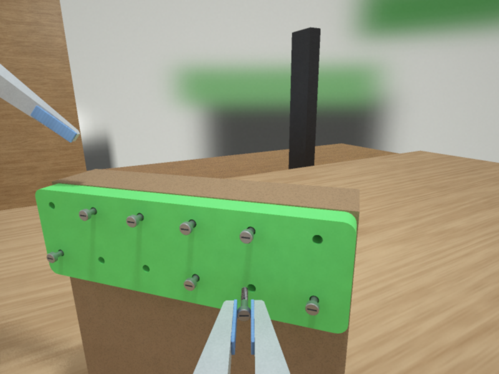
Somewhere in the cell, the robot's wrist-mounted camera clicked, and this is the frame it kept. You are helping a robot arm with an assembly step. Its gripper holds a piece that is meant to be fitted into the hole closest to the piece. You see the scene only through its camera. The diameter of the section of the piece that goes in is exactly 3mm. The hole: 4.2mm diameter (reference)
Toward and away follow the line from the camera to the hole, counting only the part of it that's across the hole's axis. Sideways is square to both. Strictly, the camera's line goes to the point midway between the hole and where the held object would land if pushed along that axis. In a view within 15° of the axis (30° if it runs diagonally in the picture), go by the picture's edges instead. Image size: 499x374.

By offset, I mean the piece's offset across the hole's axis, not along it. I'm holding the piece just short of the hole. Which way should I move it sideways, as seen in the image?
Right.
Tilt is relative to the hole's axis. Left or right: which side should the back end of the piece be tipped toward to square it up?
Left
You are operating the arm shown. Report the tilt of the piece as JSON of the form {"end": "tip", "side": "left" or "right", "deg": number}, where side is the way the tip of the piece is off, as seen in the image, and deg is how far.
{"end": "tip", "side": "left", "deg": 17}
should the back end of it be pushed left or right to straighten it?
left
